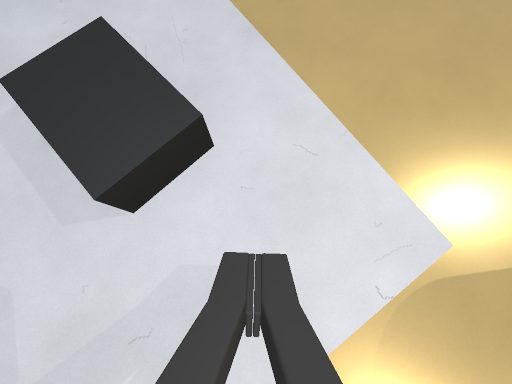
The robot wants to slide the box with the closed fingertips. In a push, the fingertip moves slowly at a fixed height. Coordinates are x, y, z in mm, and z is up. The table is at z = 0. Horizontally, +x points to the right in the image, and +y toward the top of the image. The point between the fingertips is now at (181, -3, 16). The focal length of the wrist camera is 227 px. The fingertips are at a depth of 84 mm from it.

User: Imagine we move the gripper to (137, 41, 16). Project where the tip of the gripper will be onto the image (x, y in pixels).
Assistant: (152, 154)

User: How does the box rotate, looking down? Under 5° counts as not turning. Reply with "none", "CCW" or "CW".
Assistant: none
